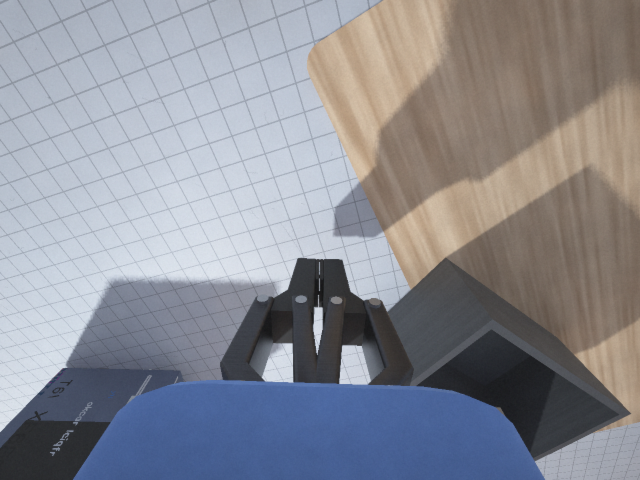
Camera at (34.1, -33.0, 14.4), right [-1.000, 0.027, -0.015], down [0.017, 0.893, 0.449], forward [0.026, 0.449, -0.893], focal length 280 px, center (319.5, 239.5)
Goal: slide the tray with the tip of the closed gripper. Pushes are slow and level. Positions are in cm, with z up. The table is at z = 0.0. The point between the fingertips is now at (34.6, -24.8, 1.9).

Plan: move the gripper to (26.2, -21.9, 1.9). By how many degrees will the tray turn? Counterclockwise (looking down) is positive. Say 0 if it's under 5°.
-23

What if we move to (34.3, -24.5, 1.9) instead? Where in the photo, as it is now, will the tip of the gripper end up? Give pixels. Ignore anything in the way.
(325, 276)

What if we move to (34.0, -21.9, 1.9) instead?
(330, 314)

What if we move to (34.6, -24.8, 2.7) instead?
(319, 281)

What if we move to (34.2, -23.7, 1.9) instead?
(326, 289)
